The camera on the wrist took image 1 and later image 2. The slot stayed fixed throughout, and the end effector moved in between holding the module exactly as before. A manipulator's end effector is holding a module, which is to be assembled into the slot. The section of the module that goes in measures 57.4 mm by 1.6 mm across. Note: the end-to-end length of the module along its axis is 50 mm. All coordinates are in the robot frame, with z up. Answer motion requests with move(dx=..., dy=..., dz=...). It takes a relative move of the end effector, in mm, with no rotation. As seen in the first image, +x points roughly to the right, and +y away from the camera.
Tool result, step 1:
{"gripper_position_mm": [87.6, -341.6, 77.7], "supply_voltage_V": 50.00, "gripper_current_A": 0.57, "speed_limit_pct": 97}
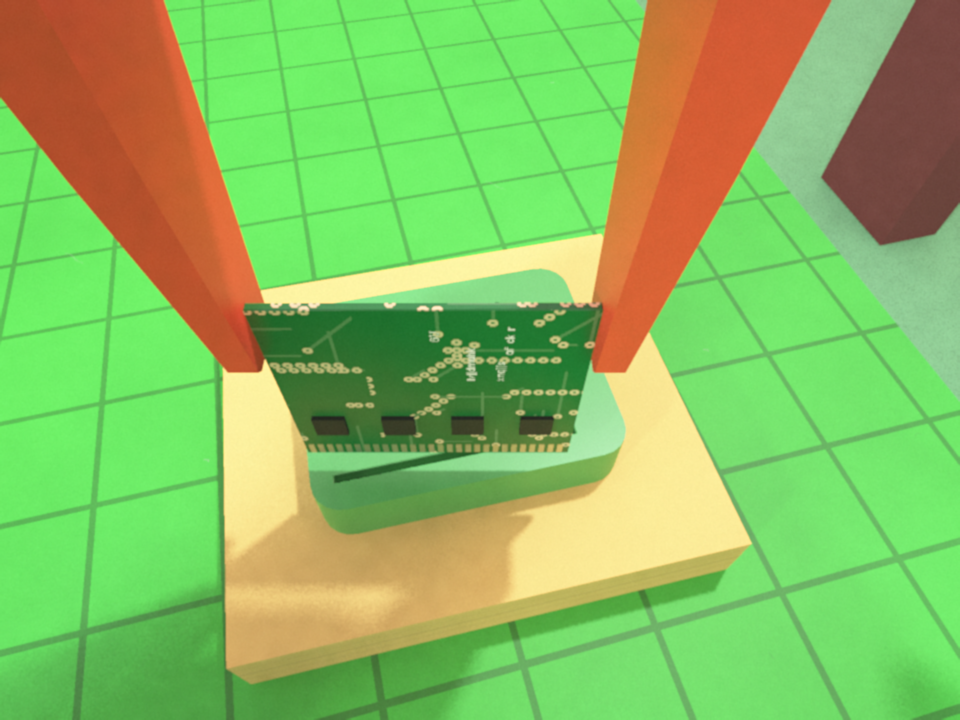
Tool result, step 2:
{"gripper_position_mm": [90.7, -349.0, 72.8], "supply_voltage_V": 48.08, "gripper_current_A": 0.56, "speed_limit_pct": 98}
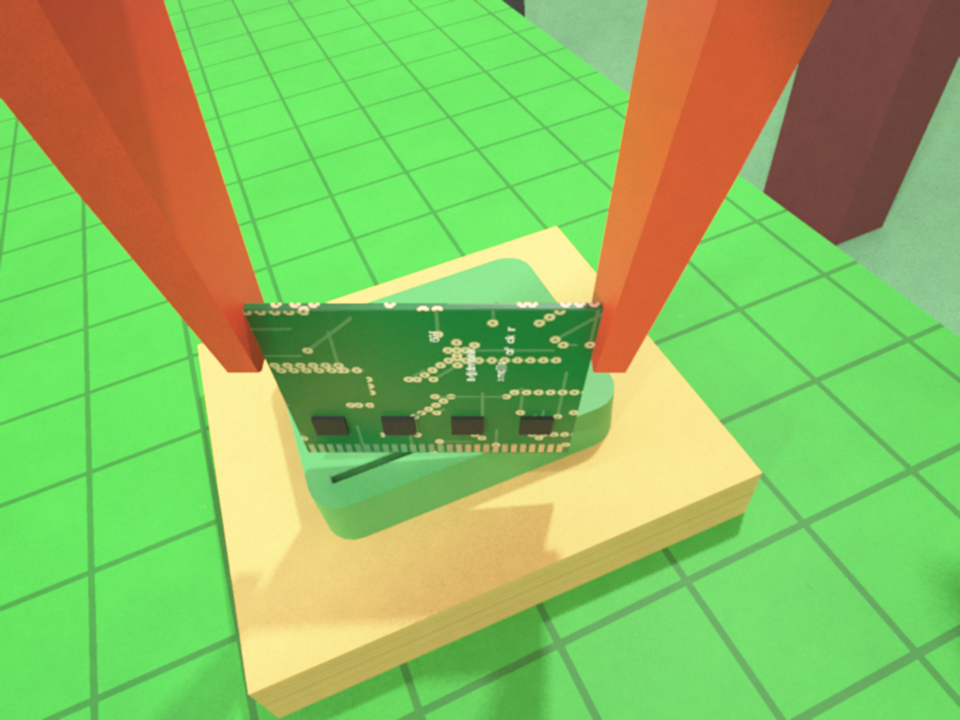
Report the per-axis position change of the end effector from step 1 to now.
[3.1, -7.4, -4.9]
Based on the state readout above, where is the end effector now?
[90.7, -349.0, 72.8]
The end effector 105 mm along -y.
move(dx=0.0, dy=-105.0, dz=0.0)
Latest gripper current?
0.56 A
